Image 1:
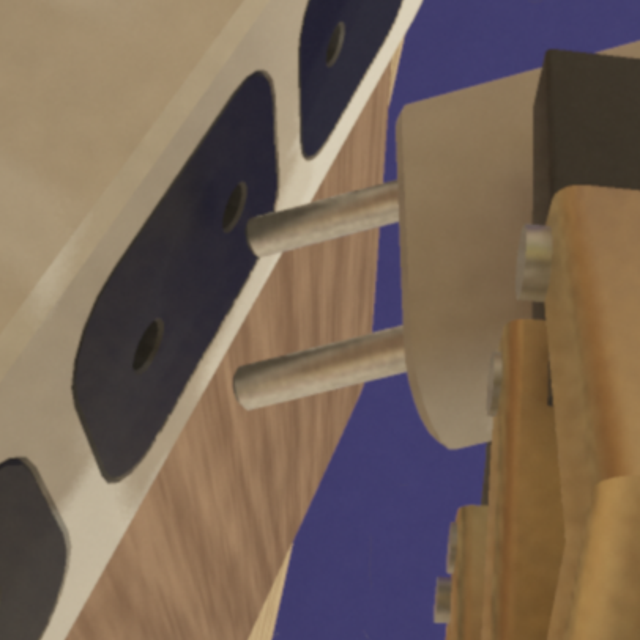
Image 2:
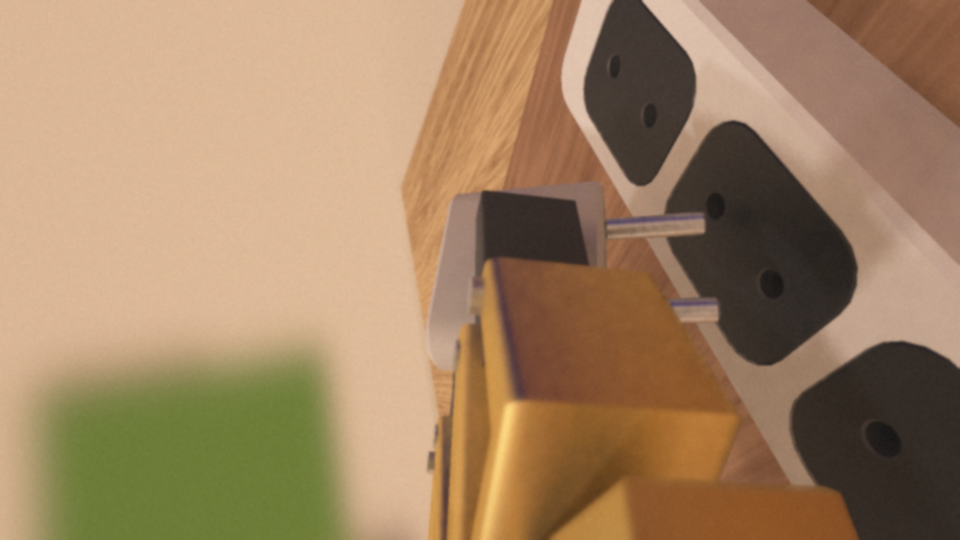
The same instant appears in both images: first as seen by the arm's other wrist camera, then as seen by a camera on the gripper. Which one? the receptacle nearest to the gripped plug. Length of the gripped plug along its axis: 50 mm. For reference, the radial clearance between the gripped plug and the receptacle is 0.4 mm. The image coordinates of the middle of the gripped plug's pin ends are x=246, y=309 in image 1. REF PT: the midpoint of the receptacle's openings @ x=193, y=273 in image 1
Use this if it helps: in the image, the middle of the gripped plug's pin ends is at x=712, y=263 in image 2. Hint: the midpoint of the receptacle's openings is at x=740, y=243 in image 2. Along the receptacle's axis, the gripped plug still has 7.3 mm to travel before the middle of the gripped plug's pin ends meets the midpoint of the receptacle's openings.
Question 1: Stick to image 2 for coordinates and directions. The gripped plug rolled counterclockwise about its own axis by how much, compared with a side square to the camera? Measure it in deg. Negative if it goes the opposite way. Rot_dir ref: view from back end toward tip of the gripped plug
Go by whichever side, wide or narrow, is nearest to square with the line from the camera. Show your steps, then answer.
Across its tip, its midline runs from x=704, y=214 to x=720, y=320
Square to the camera, that would run from x=708, y=199 to x=715, y=328
So it's rolled about 35° counterclockwise
Final answer: +35
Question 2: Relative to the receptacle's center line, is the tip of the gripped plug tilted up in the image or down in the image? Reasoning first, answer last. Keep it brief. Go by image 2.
Tip at x=712, y=263
50 mm back along its center line: x=449, y=276
If it were straight, that would be at x=442, y=304
The difference has a component of 28.5 px up in the image
At about 5.59 px/mm, that's 28.5 / 5.59 = 5.1 mm
Its back end leans asin(5.1 / 50) = 6° that way, so its tip points down in the image
Final answer: down
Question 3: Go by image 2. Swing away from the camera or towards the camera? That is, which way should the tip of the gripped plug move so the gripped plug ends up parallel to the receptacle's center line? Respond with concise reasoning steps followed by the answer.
If it were straight, the gripped plug would be seen about 50° from end-on
It's seen about 82° from end-on
Its back end leans 82 - 50 = 32° away from the camera, so its tip points towards the camera
Final answer: away
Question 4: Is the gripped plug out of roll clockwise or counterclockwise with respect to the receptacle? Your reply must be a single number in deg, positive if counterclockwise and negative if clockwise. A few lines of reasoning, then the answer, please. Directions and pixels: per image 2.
Across its tip, its midline runs from x=704, y=214 to x=720, y=320
Matched to the receptacle, that would run from x=704, y=214 to x=720, y=320
So it's rolled about 0°
Final answer: 0
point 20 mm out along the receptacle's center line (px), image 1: x=372, y=334
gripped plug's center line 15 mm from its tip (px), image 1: x=385, y=274
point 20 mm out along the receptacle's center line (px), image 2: x=647, y=256
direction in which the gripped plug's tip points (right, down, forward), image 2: [0.96, -0.05, -0.27]
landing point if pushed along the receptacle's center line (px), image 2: x=744, y=258
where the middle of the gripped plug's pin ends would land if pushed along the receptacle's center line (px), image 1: x=180, y=287
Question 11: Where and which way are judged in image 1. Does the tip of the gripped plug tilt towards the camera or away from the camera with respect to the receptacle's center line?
away
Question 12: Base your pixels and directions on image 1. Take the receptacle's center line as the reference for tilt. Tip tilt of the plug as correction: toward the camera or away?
As correction, the tip should be tilted 11° toward the camera.
